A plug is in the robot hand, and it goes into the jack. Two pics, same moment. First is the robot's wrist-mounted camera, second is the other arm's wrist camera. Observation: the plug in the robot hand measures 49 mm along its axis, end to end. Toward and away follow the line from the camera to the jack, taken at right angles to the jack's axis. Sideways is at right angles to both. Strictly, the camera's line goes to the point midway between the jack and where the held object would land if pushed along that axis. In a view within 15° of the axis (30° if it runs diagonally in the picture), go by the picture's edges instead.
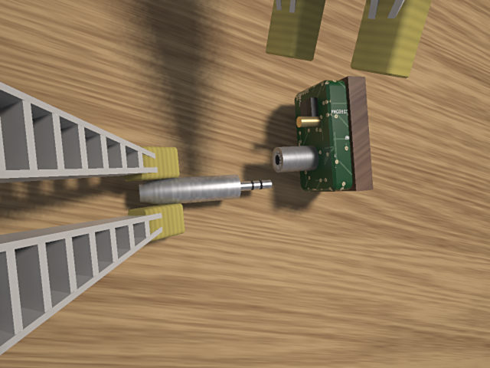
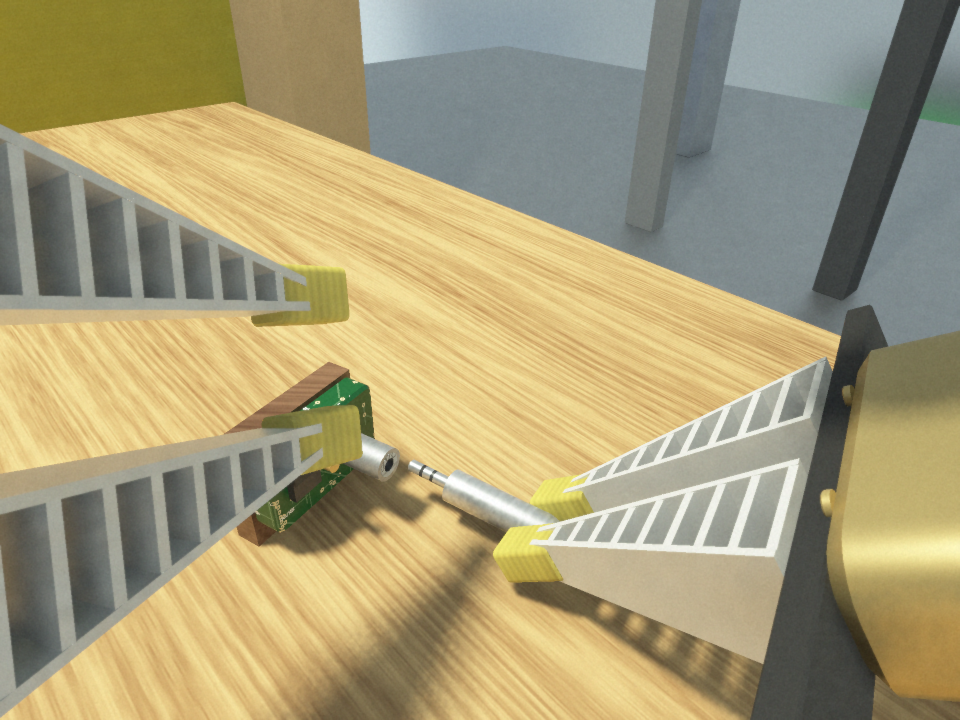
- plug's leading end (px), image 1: (271, 184)
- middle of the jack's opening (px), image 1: (277, 159)
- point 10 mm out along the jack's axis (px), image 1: (252, 161)
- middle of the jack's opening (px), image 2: (389, 464)
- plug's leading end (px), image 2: (410, 464)
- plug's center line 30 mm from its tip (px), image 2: (502, 510)
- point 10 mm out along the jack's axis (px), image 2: (419, 478)
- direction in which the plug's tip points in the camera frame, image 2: [-0.85, -0.34, 0.40]
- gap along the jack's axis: 0.2 mm
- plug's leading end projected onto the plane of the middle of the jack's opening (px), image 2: (409, 464)
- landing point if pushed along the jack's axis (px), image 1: (271, 184)
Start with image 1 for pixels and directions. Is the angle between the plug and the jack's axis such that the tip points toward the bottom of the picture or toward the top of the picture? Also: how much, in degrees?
down, 1 deg
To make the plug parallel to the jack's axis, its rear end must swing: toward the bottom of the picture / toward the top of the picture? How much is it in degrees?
down, 1 deg
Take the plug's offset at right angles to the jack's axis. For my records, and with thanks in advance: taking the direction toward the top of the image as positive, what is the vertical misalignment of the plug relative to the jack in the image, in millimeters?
-9.1 mm
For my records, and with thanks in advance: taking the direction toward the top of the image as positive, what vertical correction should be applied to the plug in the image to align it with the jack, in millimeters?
+9.1 mm
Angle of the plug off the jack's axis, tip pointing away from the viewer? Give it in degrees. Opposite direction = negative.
-3
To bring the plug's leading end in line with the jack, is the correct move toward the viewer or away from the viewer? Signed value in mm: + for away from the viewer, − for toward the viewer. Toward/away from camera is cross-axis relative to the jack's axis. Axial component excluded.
-6.6
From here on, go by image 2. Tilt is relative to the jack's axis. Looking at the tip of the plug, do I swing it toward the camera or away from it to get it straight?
Away
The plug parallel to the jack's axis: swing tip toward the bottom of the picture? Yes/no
yes
